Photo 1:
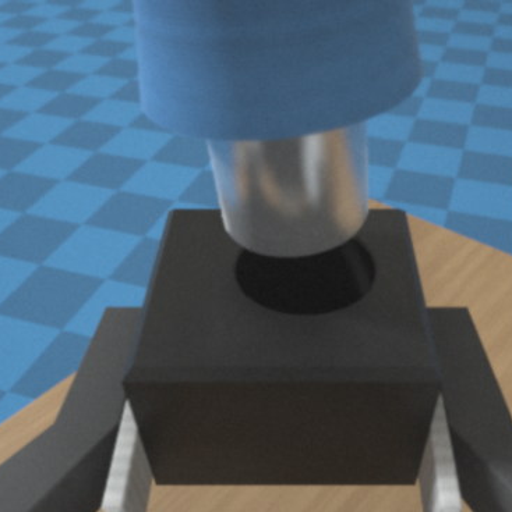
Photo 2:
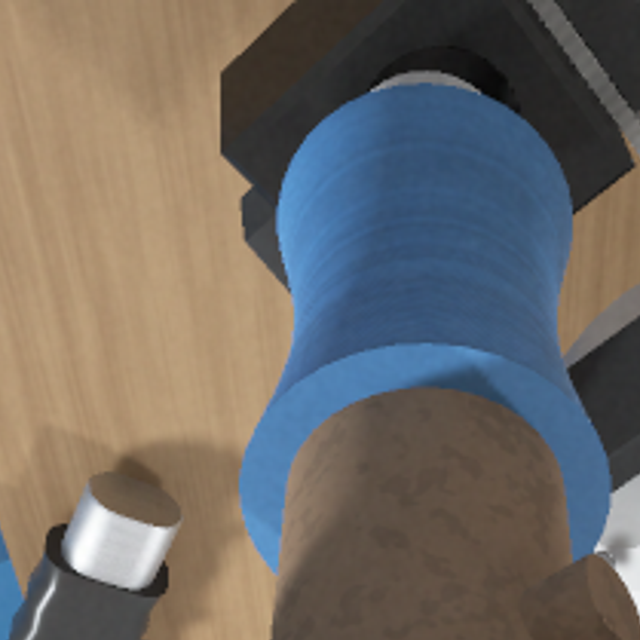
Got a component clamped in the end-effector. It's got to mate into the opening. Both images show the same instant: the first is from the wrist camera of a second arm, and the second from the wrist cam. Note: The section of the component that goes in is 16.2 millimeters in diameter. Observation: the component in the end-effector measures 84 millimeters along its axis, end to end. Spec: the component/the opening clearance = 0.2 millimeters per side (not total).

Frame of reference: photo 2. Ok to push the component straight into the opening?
Not yet. Tilt the component's tail end 6° right, pivoting on its tip. Move the component 1.7 mm right and 1.2 mm to the far side. Then push it straight in.
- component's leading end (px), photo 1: (296, 216)
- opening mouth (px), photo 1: (305, 265)
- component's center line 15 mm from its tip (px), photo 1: (281, 82)
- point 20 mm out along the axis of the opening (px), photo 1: (306, 97)
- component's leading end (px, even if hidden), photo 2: (425, 152)
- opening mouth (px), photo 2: (439, 134)
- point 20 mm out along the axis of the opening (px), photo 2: (462, 232)
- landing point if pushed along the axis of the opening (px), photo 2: (420, 127)
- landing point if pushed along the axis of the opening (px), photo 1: (296, 255)
